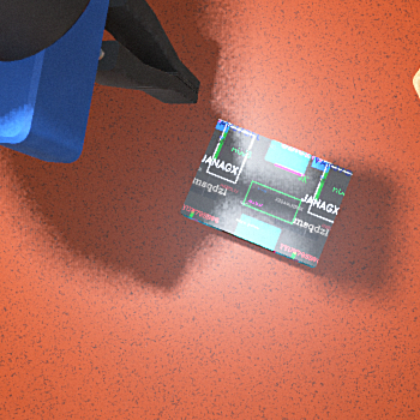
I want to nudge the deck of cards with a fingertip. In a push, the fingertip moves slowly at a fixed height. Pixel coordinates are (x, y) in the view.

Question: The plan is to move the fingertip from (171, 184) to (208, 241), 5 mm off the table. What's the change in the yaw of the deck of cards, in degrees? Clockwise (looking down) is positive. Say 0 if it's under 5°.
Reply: -32

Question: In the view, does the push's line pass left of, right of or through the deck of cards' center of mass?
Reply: Left of it

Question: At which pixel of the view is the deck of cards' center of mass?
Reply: (266, 194)

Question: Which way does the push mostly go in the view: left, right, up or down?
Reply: down
